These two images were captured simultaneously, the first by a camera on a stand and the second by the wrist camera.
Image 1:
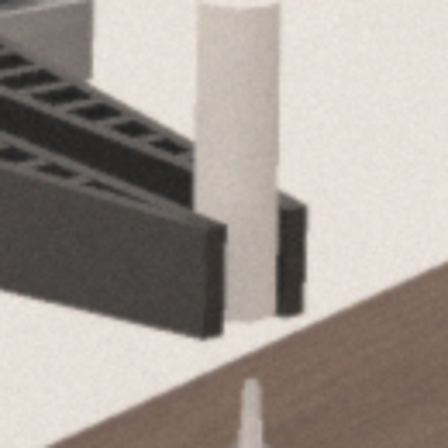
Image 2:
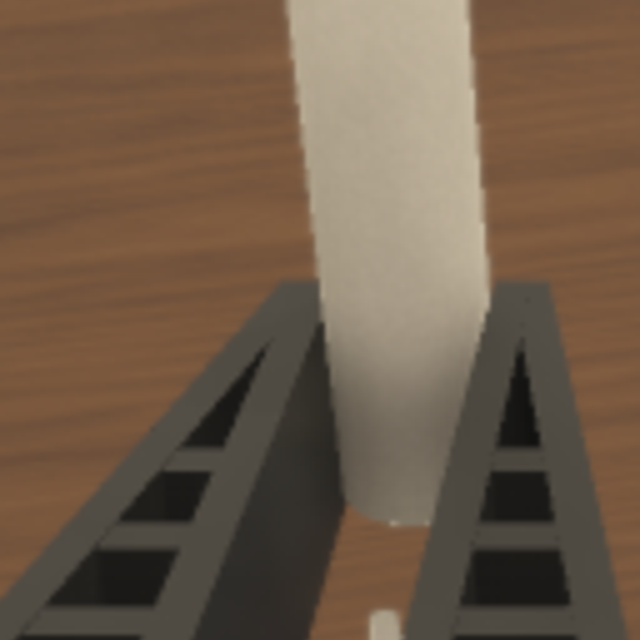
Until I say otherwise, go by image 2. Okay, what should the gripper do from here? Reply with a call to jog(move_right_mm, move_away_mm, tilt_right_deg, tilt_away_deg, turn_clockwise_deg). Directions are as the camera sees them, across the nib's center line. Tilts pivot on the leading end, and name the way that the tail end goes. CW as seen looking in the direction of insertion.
jog(-4.0, 0.4, 0, 0, 0)
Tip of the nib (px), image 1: (251, 381)
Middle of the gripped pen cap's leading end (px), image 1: (234, 310)
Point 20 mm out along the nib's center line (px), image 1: (253, 251)
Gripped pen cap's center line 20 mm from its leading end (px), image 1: (236, 177)
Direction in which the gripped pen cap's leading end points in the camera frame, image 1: [-0.03, 0.94, 0.33]
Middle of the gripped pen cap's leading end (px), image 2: (423, 485)
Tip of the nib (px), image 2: (383, 617)
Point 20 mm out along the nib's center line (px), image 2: (359, 395)
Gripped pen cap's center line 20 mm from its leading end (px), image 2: (401, 249)
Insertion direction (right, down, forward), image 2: [0.00, 0.86, 0.51]
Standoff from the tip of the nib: 11.9 mm
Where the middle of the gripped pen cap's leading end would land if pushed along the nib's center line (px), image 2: (435, 614)
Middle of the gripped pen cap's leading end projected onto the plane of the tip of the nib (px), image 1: (233, 388)
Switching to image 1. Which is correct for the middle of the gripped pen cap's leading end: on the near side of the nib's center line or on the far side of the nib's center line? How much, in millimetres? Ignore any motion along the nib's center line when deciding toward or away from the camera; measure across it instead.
3.0 mm to the near side
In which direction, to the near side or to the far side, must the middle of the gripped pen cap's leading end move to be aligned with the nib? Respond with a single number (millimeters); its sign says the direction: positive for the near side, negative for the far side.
-3.0
